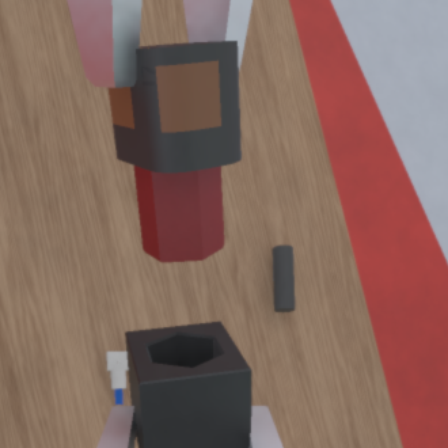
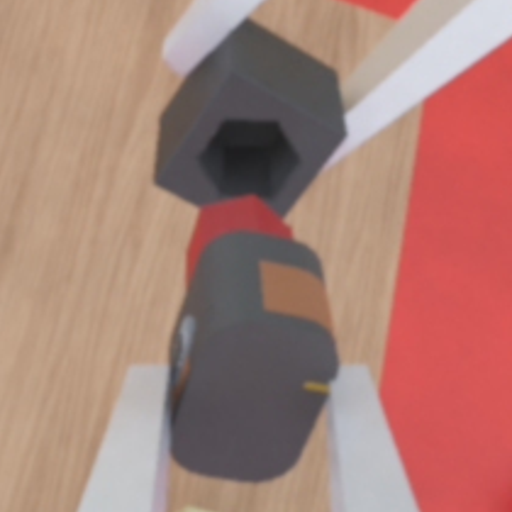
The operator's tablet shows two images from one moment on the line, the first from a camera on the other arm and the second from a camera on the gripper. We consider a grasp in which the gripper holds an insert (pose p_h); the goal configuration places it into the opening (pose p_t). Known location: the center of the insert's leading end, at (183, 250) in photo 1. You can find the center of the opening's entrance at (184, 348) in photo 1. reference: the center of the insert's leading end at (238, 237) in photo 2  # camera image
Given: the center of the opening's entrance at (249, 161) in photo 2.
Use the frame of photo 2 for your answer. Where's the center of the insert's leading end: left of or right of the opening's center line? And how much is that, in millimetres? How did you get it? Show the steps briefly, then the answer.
Tip at (238, 237), opening at (249, 161)
Gap along the axis ≈ 23.0 mm
Pushed straight in, it lands at (237, 166)
Its miss has a component of 11.6 px left
Scale that way ≈ 5.51 px/mm
Offset = 11.6 / 5.51 = 2.1 mm
=> 2.1 mm left
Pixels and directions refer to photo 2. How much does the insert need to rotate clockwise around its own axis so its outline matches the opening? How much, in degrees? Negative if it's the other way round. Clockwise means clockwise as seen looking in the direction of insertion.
16
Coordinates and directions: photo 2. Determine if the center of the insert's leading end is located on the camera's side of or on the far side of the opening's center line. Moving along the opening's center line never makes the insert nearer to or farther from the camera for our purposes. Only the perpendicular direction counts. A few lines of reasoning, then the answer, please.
Photo 2: tip at (238, 237), opening at (249, 161)
Photo 1: tip at (183, 250), opening at (184, 348)
Let g be the gap along the axis, d the offset away from photo 2's camera, and s the offset to the right in photo 2
s ≈ -2.1 mm
In photo 2 it looks 12.4 mm out along the axis: 0.5 g + 0.87 d + 0.01 s = 12.4
In photo 1 it looks 21.7 mm out along the axis: 0.9 g + 0.32 d - 0.3 s = 21.7
Solving: g = 23.0 mm, d = 1.0 mm
=> far side
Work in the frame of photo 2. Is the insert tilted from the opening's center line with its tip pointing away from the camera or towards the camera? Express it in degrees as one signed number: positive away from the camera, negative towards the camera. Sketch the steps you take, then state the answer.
If it were straight, the insert would be seen about 34° from end-on
It's seen about 35° from end-on
Its rear end leans 35 - 34 = 1° away from the camera, so its tip points towards the camera
=> -1
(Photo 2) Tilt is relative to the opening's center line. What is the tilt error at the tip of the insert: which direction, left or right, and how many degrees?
Left, 2°
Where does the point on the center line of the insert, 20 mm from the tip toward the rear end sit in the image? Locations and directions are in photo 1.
(176, 157)
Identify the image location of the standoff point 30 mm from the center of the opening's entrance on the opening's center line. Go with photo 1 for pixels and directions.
(178, 222)
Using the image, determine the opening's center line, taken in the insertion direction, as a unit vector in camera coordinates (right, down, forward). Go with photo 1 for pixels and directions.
[0.03, 0.89, 0.45]
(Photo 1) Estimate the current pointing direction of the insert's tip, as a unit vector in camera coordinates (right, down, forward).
[0.07, 0.88, 0.46]
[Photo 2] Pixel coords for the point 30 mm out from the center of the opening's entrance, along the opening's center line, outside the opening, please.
(251, 256)
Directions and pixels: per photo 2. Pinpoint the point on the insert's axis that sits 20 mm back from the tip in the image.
(244, 312)
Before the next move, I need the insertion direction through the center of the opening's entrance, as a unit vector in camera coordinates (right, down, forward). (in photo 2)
[-0.03, -0.60, 0.80]
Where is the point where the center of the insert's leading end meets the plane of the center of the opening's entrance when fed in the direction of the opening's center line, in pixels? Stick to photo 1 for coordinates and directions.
(187, 344)
